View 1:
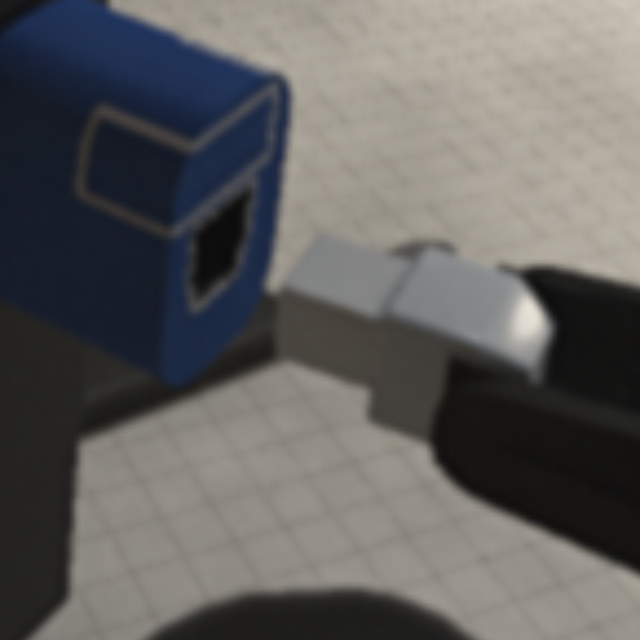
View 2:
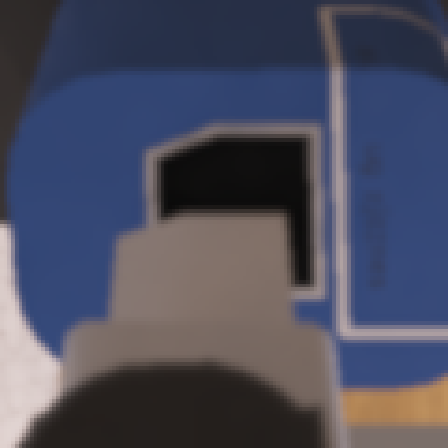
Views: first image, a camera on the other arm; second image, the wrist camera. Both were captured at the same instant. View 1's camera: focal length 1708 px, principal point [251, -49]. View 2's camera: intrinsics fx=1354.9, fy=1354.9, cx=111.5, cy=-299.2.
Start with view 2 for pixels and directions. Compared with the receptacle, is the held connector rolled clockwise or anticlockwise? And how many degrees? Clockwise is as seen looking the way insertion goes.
1 degree clockwise
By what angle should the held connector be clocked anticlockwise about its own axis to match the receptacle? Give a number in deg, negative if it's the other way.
1
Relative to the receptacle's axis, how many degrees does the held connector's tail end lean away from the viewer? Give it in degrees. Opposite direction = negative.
7
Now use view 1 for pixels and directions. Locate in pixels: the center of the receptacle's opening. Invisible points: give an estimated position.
[219, 247]
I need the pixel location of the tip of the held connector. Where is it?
[294, 297]
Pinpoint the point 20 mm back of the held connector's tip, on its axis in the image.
[442, 349]
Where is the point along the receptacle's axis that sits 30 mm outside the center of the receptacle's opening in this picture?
[425, 339]
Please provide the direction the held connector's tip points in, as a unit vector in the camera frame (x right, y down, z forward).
[-0.91, -0.25, 0.33]
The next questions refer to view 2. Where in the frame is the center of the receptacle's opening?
[234, 212]
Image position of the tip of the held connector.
[202, 288]
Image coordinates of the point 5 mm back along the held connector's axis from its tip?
[202, 335]
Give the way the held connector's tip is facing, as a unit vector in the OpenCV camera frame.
[0.07, -0.25, 0.96]
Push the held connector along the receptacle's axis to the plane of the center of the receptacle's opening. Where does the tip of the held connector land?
[204, 212]
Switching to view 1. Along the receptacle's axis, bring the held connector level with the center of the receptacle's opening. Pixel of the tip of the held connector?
[218, 263]
